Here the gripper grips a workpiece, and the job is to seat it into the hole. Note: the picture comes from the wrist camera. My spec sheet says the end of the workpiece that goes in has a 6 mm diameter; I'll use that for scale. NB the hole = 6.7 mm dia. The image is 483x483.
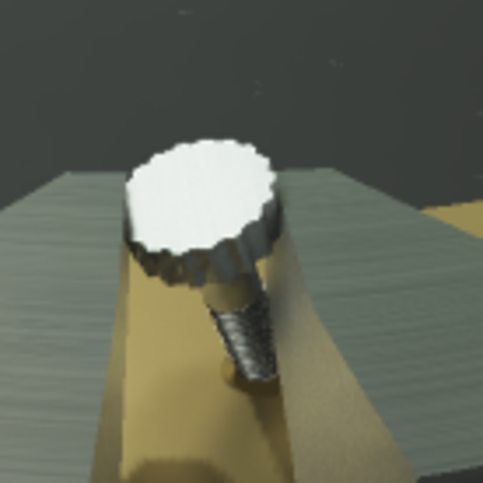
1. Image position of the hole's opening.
[263, 369]
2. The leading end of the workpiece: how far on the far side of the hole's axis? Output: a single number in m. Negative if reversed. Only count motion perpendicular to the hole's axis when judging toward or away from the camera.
-0.002
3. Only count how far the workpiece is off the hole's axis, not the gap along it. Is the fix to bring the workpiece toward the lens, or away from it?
Away from the lens, 2 mm.
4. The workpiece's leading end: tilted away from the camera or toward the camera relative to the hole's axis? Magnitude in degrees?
Away, 13°
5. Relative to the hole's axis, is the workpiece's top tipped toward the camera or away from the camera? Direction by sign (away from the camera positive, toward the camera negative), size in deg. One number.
-13
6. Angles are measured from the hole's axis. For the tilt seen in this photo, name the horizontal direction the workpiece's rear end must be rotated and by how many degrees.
Right, 14°
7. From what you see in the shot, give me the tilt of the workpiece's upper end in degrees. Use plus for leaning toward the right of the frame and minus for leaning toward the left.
-14°
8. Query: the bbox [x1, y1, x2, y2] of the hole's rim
[233, 350, 293, 389]
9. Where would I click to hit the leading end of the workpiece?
[262, 361]
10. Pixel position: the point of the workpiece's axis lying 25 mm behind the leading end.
[203, 218]
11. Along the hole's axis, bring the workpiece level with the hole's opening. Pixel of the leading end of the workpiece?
[261, 381]
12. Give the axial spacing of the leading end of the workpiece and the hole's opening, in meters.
0.003 m
